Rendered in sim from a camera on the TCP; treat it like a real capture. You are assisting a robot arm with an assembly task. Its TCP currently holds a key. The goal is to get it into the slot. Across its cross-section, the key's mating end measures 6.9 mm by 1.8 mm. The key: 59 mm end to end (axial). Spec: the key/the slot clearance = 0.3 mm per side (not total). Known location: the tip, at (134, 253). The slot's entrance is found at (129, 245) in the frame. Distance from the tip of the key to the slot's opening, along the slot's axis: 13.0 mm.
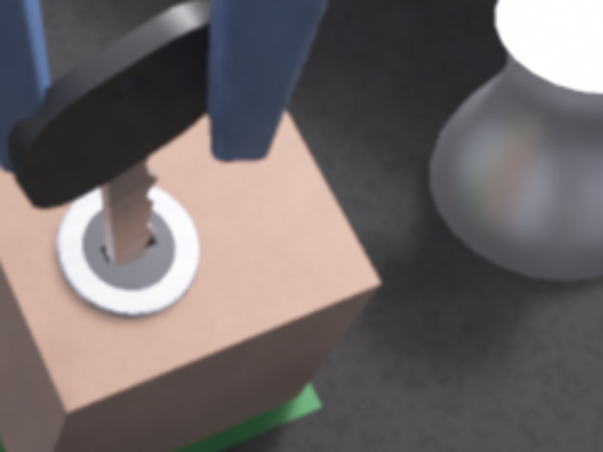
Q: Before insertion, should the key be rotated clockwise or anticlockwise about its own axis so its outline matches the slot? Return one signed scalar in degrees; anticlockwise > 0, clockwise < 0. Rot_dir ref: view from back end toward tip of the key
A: -9
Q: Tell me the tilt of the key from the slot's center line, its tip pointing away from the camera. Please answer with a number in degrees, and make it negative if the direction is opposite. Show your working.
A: Tip at (134, 253)
50 mm back along its center line: (124, 90)
If it were straight, that would be at (203, 67)
The difference has a component of 46.2 px nearer to the camera
At about 8.65 px/mm, that's 46.2 / 8.65 = 5.3 mm
Its back end leans asin(5.3 / 50) = 6° that way, so its tip points further from the camera
So: 6
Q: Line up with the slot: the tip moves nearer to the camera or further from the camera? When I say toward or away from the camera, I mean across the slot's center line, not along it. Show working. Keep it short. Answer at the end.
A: Tip at (134, 253), slot at (129, 245)
Gap along the axis ≈ 13.0 mm
Pushed straight in, it lands at (120, 290)
Its miss has a component of 44.5 px nearer to the camera
Scale that way ≈ 7.0 px/mm
Offset = 44.5 / 7.0 = 6.4 mm
So: further
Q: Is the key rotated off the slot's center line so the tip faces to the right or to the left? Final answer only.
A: right
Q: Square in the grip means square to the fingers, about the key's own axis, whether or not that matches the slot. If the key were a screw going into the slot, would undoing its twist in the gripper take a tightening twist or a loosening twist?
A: It would take a tightening twist of 31 degrees.
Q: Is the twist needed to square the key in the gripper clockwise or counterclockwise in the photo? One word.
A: clockwise
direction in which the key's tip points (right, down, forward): [0.05, 0.48, 0.88]
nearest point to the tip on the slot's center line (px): (143, 207)
